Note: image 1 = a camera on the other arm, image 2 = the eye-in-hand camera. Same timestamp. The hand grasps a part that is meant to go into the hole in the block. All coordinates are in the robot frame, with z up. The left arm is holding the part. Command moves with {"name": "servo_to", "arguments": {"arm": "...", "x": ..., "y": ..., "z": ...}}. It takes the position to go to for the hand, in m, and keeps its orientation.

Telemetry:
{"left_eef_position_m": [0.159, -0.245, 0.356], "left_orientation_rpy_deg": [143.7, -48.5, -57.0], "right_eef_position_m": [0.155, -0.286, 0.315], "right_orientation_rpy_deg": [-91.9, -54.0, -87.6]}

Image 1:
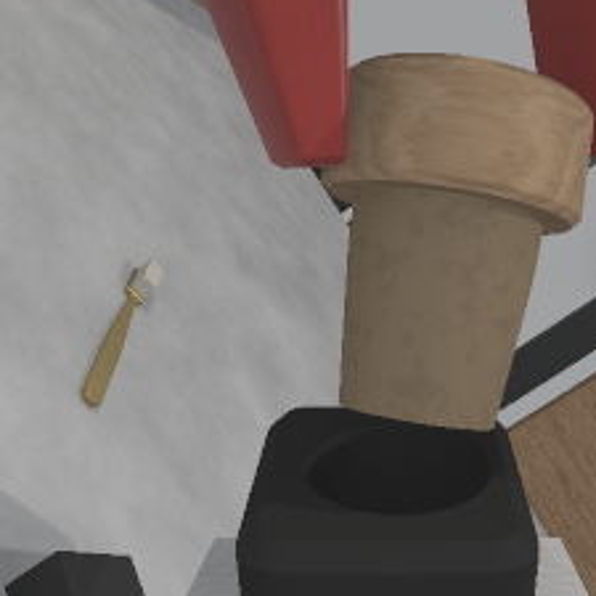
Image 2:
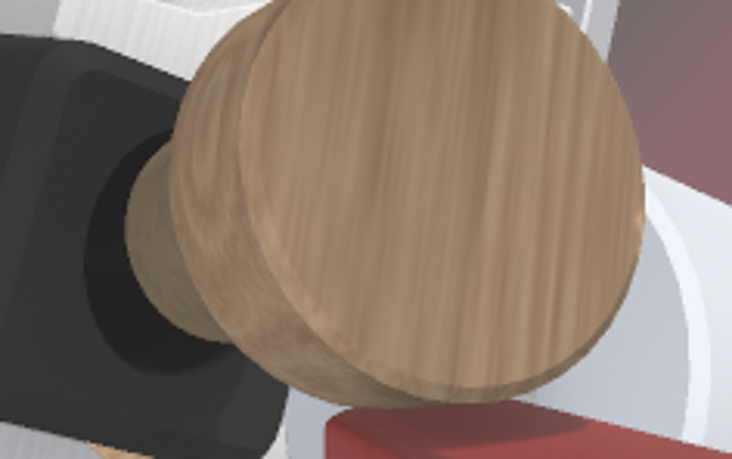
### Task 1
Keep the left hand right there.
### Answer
{"name": "servo_to", "arguments": {"arm": "left", "x": 0.159, "y": -0.245, "z": 0.356}}
